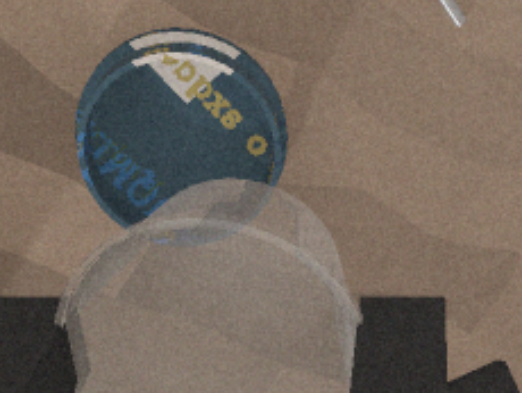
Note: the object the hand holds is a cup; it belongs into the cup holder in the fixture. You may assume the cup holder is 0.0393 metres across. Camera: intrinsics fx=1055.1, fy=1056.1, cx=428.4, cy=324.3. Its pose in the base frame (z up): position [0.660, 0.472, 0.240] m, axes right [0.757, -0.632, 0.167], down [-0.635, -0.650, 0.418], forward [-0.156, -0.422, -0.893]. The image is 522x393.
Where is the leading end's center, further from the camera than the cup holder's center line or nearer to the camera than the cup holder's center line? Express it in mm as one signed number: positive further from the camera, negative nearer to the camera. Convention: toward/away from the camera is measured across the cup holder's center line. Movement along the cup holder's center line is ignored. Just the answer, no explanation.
7
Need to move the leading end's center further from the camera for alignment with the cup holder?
No
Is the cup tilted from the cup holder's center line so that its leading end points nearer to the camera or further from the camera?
Nearer
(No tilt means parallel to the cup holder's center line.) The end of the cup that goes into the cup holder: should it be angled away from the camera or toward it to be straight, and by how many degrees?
Away from the camera, 8°
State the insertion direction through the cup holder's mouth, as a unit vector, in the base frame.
[0.00, 0.00, -1.00]
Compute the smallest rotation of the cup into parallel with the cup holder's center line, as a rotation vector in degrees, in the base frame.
[1, 12, 0]
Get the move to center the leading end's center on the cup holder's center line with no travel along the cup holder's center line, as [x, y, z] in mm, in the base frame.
[-3.5, 13.8, 0.0]
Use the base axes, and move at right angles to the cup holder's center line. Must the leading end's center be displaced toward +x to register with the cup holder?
No
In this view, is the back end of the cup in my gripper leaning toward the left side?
Yes
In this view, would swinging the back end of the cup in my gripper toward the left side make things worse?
Yes
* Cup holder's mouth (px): (180, 153)
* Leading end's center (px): (241, 270)
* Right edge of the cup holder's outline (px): (274, 162)
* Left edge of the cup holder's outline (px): (83, 144)
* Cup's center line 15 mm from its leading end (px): (227, 315)
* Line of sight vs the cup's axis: 30 deg
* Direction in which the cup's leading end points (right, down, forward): [0.00, -0.53, 0.85]
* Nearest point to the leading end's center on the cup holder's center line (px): (168, 229)
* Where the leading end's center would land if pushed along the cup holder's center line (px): (239, 188)
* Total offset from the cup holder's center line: 14 mm
